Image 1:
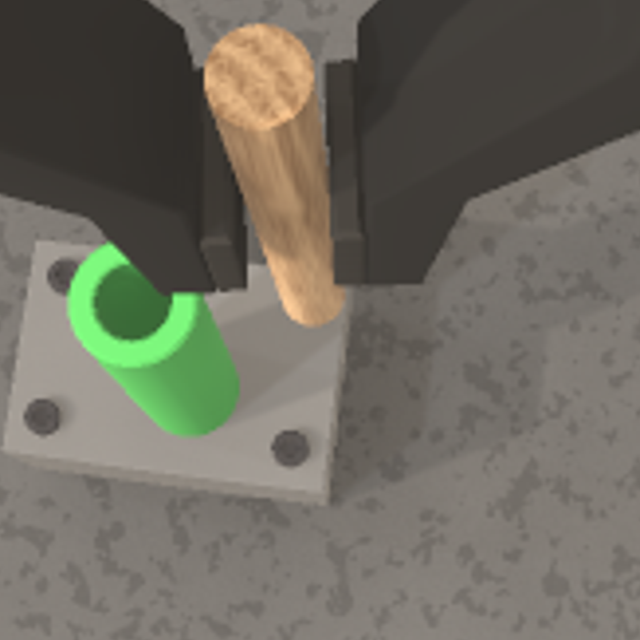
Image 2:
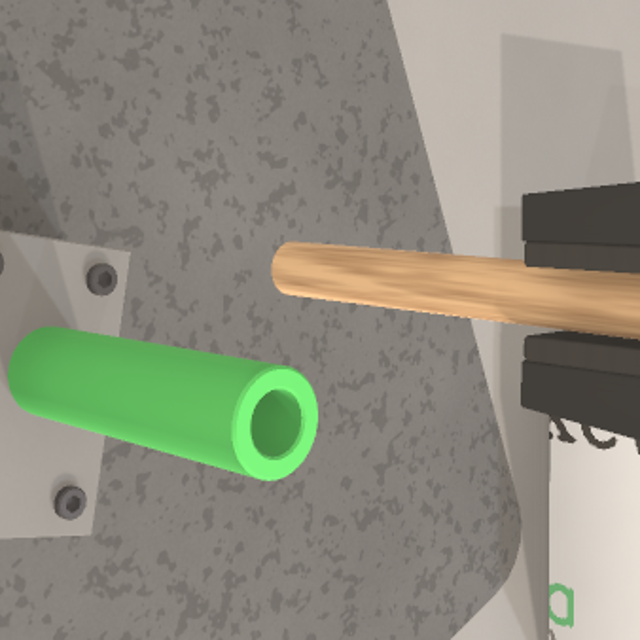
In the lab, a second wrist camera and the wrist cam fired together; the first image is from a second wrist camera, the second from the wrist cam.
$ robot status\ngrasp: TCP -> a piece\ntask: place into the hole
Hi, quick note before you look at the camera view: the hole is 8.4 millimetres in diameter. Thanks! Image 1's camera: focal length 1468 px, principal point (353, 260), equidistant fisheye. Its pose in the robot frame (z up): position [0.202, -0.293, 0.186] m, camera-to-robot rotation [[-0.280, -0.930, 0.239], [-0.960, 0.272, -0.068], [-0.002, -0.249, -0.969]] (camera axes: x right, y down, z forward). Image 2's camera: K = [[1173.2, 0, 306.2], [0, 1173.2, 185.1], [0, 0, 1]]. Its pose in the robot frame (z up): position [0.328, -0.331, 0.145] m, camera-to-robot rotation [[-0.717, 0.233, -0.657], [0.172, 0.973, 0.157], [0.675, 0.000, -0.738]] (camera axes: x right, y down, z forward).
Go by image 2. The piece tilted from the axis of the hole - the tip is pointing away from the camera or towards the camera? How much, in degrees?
towards, 2°

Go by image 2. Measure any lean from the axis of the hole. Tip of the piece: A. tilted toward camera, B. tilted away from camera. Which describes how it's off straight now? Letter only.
A
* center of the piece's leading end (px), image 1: (313, 294)
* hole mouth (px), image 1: (132, 300)
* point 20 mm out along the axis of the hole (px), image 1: (101, 252)
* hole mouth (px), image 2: (278, 423)
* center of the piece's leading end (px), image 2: (291, 268)
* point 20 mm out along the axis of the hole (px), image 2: (396, 450)
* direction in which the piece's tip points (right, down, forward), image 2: [-0.70, -0.02, 0.71]
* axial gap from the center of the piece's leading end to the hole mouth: 1.6 mm
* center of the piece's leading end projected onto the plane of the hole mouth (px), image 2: (282, 267)
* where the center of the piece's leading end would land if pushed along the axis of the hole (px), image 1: (313, 298)

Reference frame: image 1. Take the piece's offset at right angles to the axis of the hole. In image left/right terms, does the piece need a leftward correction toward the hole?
Yes

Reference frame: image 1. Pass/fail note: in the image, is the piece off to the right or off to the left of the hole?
Off to the right

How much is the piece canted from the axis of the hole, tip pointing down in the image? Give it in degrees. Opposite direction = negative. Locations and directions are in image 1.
-2

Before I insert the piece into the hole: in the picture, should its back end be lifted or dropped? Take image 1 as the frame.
Lifted
